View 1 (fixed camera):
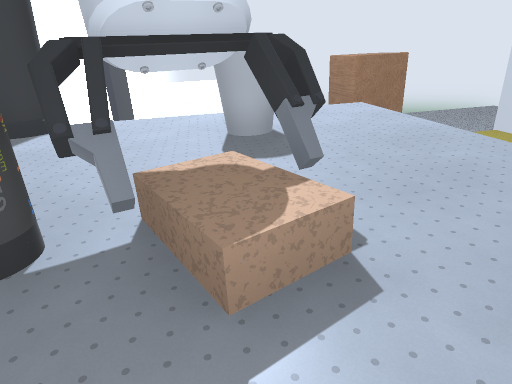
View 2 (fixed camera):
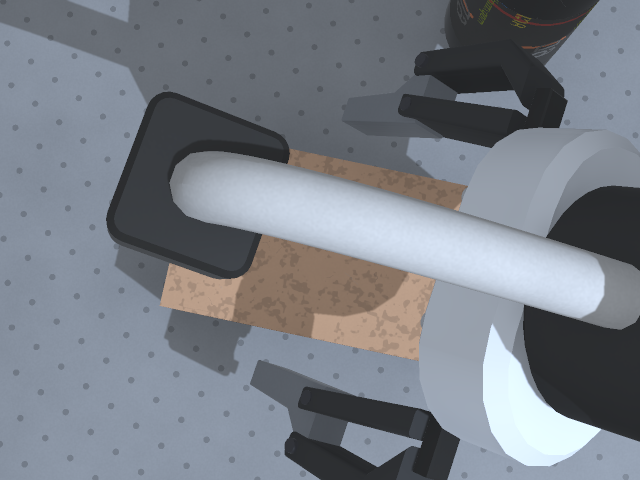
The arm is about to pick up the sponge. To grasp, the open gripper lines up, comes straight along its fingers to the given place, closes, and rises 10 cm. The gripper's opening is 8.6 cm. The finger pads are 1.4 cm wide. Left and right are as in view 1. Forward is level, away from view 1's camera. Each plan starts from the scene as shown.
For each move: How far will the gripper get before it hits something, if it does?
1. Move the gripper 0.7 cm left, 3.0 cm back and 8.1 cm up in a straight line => All the way
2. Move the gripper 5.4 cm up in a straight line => All the way
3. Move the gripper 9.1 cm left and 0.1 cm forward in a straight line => About 1.5 cm
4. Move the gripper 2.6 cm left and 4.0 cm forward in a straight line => All the way
